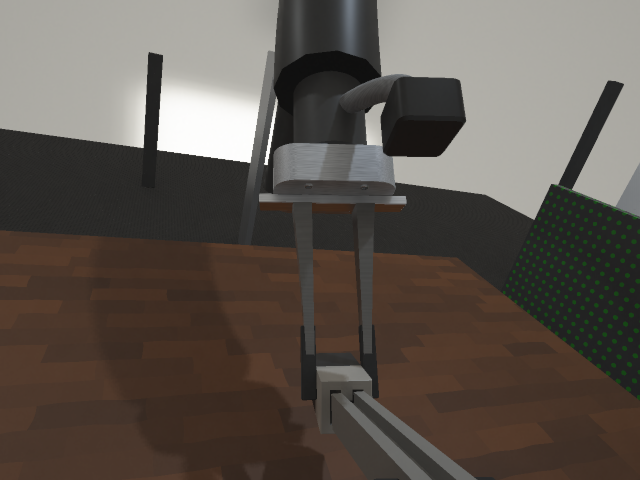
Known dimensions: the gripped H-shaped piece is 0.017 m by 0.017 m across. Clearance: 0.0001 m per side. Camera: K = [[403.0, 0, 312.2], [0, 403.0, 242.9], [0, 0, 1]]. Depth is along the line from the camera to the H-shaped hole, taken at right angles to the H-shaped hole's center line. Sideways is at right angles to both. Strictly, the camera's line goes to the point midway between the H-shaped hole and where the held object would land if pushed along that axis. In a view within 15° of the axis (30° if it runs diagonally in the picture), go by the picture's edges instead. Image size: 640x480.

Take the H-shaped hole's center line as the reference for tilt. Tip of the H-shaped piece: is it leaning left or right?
Left.

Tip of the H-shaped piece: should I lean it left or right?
Right.
